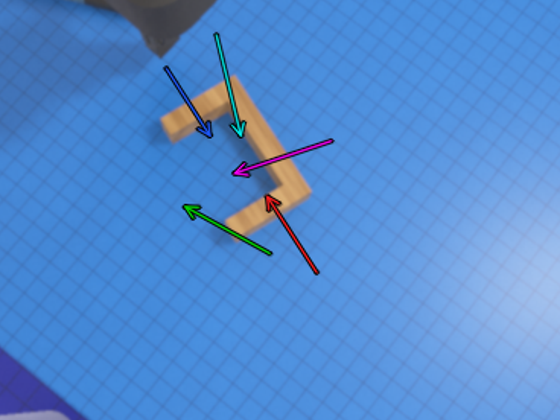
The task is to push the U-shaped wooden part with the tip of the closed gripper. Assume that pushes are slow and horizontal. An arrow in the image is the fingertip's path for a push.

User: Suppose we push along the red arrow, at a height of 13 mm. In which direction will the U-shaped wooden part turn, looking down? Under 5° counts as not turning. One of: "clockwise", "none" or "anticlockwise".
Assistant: none
